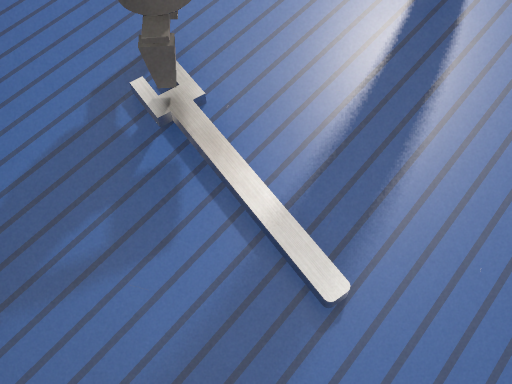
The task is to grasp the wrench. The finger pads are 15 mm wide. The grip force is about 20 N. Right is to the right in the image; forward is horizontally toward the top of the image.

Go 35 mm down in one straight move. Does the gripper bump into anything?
Yes
